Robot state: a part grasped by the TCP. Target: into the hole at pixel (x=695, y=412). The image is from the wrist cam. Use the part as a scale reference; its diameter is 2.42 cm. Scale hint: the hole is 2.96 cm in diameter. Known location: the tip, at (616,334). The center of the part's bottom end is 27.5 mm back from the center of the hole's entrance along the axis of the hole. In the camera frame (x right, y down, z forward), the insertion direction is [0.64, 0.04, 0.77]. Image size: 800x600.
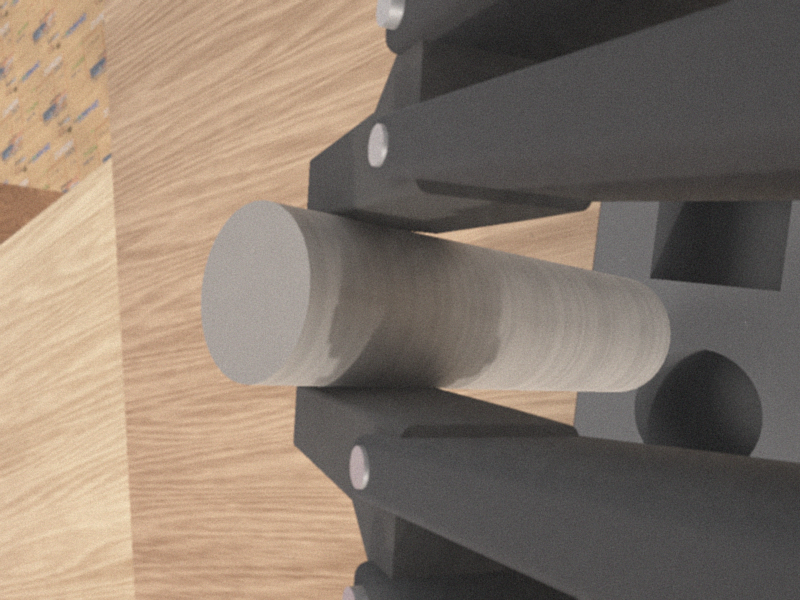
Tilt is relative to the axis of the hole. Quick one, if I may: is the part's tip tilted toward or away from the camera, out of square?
Toward

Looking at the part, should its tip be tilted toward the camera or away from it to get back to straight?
away

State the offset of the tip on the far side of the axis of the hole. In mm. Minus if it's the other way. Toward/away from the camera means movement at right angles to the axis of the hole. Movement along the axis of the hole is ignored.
+4.7

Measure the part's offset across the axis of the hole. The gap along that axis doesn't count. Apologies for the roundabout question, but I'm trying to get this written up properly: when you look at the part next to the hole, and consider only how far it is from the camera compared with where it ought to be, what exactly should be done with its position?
Move it closer to the camera

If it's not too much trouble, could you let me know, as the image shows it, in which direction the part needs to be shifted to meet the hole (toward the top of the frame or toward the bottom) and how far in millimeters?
Toward the bottom of the frame, 18.2 mm

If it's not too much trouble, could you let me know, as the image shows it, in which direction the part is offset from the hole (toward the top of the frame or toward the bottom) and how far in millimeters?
Toward the top of the frame, 18.2 mm

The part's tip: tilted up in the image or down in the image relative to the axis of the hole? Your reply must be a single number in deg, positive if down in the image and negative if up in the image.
+3

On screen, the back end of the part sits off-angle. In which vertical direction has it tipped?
Up
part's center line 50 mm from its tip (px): (462,316)
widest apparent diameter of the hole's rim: 133 px
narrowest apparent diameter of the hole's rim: 124 px
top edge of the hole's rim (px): (688,348)
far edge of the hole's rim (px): (634,414)
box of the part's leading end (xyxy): [567, 277, 670, 391]
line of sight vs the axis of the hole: 21 deg
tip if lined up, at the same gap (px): (646,420)
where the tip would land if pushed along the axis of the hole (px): (667,335)
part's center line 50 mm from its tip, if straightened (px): (482,330)
